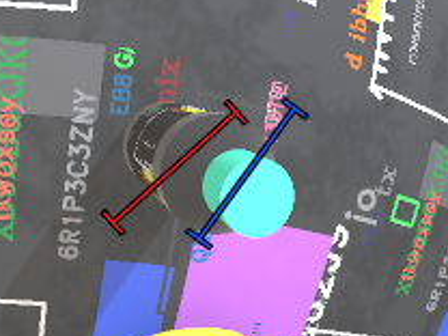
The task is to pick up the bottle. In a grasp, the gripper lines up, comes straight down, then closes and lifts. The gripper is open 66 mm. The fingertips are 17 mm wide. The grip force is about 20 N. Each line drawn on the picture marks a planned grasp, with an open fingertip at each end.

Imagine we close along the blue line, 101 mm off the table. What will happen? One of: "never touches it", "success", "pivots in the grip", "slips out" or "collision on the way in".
success
